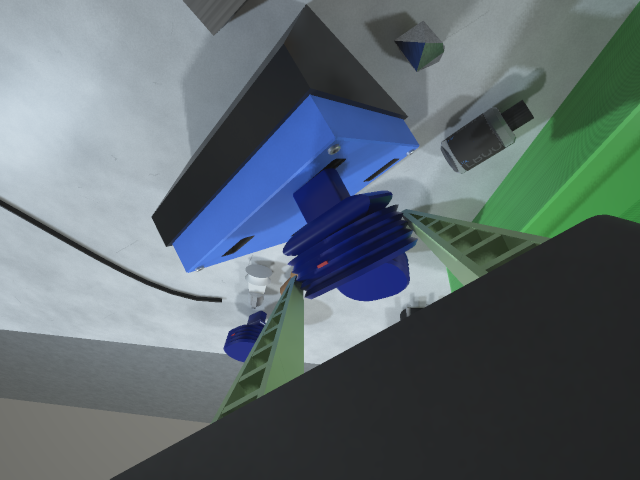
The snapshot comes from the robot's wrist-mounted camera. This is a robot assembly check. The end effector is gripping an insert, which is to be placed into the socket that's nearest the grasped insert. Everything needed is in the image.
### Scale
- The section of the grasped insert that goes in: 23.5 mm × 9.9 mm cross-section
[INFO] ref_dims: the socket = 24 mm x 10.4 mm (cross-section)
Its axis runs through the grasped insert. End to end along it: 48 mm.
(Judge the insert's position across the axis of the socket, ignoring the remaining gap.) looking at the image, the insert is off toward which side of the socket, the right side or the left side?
the left side
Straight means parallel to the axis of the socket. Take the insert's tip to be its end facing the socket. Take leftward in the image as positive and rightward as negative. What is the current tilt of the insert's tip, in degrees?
-2°
